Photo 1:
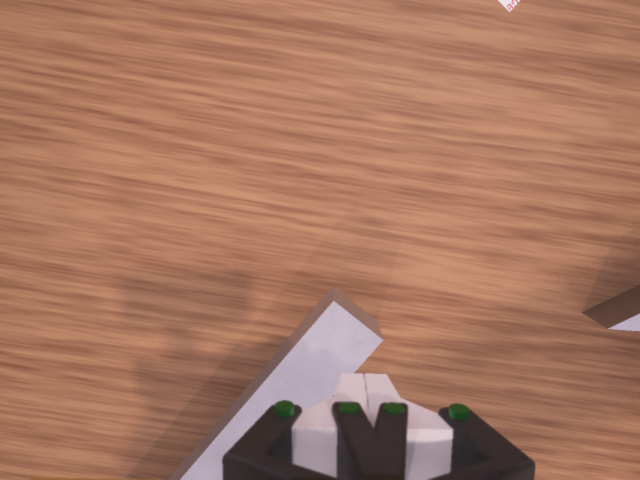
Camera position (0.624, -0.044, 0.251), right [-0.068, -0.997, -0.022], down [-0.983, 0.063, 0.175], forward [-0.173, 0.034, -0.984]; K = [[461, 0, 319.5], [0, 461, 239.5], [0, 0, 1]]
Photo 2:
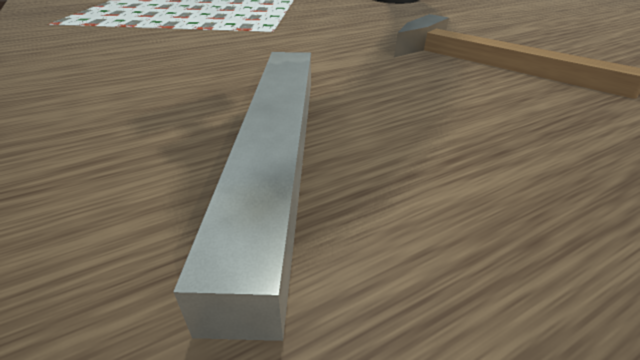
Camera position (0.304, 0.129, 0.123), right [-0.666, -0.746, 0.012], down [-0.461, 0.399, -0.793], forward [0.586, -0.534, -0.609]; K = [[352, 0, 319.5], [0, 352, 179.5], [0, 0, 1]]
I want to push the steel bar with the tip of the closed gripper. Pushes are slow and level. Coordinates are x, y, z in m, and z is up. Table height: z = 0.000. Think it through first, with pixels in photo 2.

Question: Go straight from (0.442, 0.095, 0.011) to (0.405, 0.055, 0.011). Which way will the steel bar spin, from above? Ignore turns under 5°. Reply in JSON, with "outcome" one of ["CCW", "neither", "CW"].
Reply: Center of mass: (275, 138)
Path: (177, 203) to (292, 206)
Looking along the push, its line passes 0.057 m right of the center of mass.
Pushing on the right turns it counterclockwise.
Answer: {"outcome": "CCW"}
